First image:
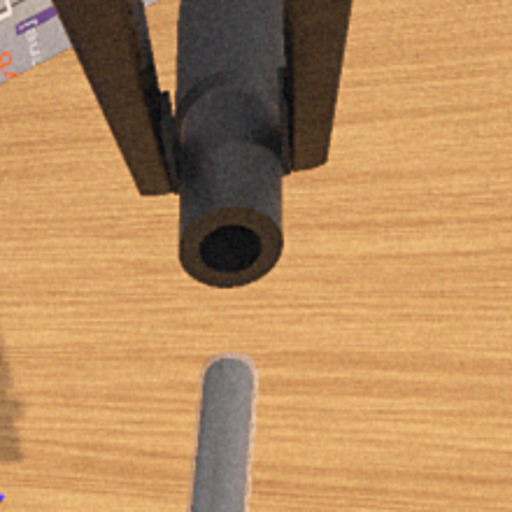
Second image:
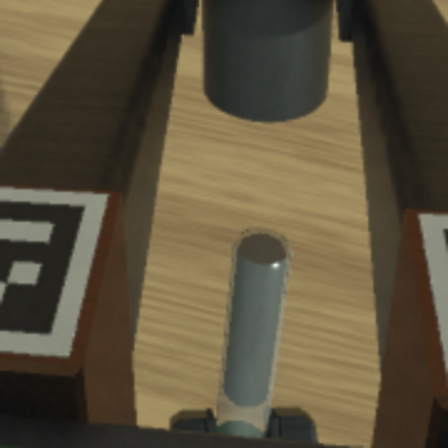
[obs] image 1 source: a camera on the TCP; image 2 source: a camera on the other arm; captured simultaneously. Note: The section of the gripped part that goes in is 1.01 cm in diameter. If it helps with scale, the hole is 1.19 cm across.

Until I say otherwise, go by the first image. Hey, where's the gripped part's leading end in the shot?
(229,369)
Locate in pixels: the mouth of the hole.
(230,249)
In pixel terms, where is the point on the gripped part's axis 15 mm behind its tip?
(223,443)
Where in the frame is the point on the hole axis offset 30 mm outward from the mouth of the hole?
(229,383)
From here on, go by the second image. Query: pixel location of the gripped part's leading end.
(262,245)
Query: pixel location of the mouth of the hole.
(264,85)
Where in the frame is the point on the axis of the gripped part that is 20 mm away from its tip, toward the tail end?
(252,328)
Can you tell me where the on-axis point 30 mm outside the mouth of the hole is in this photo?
(260,229)
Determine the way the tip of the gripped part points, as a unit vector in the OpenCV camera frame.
[0.03, -0.88, -0.47]
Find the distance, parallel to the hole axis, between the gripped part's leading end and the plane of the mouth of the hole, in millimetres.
30.0 mm
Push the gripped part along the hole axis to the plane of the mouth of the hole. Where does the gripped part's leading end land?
(267,100)
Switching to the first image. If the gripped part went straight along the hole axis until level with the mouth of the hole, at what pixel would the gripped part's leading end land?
(230,232)
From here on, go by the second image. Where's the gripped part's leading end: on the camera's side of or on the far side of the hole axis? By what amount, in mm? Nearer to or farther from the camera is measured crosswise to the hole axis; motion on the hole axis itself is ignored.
4.0 mm to the camera's side
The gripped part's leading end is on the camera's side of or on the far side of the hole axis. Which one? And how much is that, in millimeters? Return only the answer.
4.0 mm to the camera's side
